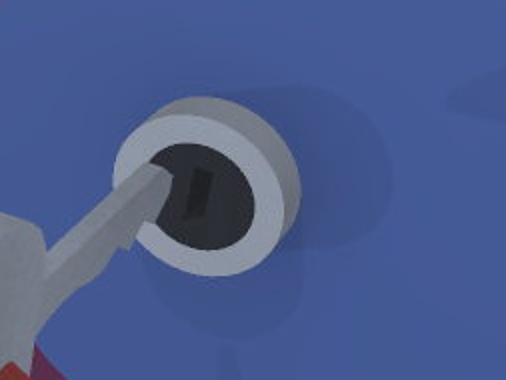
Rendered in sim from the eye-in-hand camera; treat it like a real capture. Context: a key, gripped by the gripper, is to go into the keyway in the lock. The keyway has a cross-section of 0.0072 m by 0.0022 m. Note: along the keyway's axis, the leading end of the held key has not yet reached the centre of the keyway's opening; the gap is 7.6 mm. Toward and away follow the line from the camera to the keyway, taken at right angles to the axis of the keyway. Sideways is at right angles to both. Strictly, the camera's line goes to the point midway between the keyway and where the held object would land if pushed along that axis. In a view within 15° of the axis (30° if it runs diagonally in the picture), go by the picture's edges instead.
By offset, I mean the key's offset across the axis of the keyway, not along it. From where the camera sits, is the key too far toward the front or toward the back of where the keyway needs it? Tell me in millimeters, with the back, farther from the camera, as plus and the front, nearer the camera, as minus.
-4.1 mm
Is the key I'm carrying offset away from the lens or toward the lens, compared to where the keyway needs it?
It's offset toward the lens.
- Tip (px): (162, 181)
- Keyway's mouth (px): (198, 197)
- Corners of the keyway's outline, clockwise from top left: (194, 165), (213, 172), (201, 228), (182, 221)
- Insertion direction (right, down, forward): [0.16, -0.39, 0.91]
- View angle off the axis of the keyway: 36°
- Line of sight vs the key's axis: 37°
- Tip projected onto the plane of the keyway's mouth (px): (193, 150)
